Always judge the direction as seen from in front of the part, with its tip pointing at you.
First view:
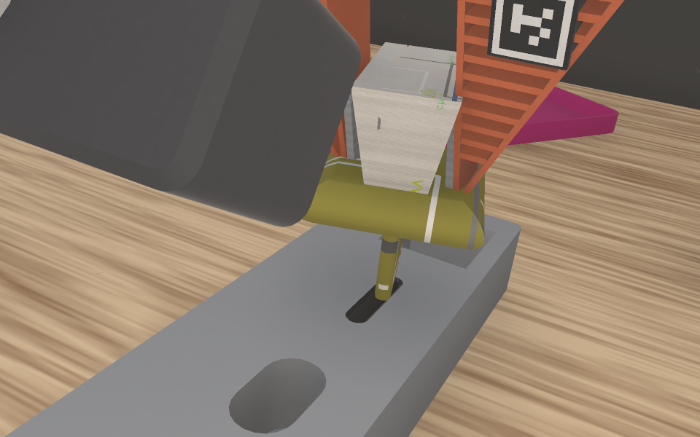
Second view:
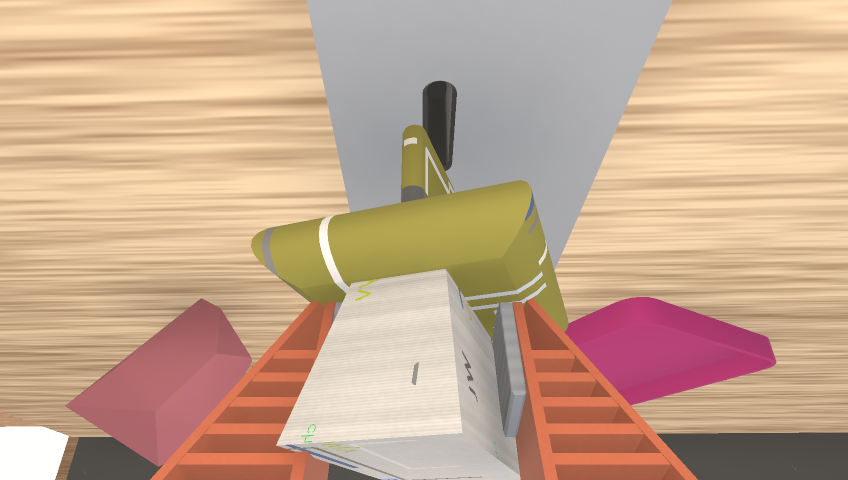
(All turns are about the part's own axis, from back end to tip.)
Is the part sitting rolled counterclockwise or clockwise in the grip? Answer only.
clockwise
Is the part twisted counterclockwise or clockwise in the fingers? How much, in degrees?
18 degrees clockwise
